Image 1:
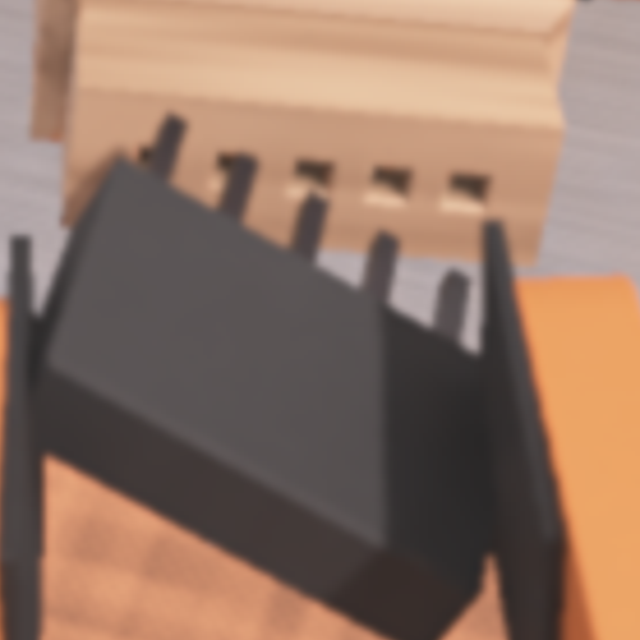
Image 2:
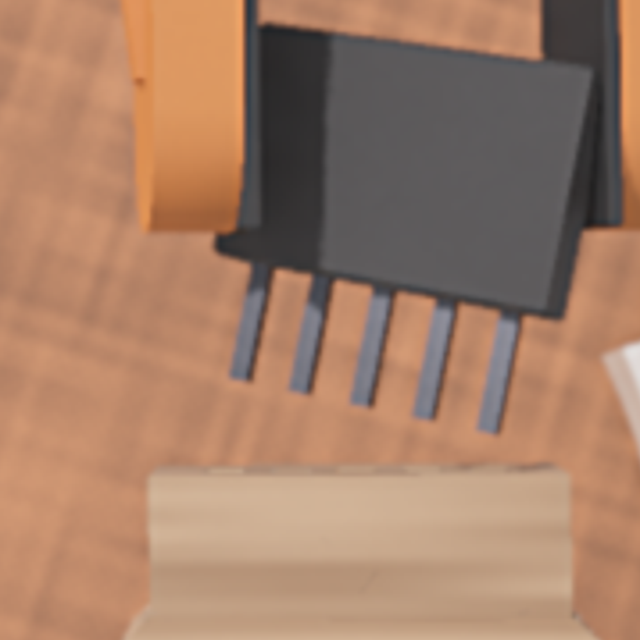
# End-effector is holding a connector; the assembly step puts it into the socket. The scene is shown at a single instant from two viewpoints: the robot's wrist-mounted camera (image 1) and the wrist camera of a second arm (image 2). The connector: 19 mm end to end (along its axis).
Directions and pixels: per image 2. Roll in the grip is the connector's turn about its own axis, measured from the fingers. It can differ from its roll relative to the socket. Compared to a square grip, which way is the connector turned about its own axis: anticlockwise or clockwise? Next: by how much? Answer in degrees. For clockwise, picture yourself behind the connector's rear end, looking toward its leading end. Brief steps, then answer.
Across its leading end, its midline runs from (231, 379) to (497, 435)
Square in the fingers, that would run from (221, 377) to (498, 434)
So it's rolled about 29° clockwise
=> clockwise, 29°
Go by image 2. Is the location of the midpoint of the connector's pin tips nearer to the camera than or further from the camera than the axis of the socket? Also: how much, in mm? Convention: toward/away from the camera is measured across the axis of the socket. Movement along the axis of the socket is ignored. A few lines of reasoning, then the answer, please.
Image 2: leading end at (361, 406), socket at (356, 469)
Image 1: leading end at (315, 202), socket at (311, 178)
Let g be the gap along the axis, d the offset away from image 2's camera, and s the offset to the right in image 2
s ≈ 0.3 mm
In image 2 it looks 3.3 mm out along the axis: 1.0 g + 0.08 d = 3.3
In image 1 it looks 1.0 mm out along the axis: 0.59 g + 0.78 d - 0.2 s = 1.0
Solving: g = 3.4 mm, d = -1.2 mm
=> nearer, 1.2 mm
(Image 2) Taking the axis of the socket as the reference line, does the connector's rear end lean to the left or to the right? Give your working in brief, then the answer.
Leading end at (361, 406)
10 mm back along its center line: (398, 221)
If it were straight, that would be at (359, 217)
The difference has a component of 39.7 px to the right
At about 19.02 px/mm, that's 39.7 / 19.02 = 2.1 mm
Its rear end leans asin(2.1 / 10) = 12° that way, so its leading end points to the left
=> right
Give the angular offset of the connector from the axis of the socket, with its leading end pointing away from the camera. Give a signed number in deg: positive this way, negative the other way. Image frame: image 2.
-2
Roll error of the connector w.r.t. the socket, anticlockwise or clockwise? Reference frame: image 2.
clockwise
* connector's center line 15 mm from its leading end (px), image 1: (257, 437)
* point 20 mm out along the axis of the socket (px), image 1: (345, 492)
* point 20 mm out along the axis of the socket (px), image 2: (352, 95)
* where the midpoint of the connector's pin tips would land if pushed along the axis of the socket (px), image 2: (361, 471)
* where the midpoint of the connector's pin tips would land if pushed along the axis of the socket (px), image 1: (309, 155)
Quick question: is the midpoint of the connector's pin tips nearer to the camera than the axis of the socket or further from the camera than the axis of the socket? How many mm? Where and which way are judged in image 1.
nearer, 1.2 mm
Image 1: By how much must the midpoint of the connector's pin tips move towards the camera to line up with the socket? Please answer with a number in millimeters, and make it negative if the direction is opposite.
-1.2
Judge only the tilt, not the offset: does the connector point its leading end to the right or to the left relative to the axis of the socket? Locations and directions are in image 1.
right
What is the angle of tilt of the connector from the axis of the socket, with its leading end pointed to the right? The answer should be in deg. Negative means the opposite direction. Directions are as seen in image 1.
12
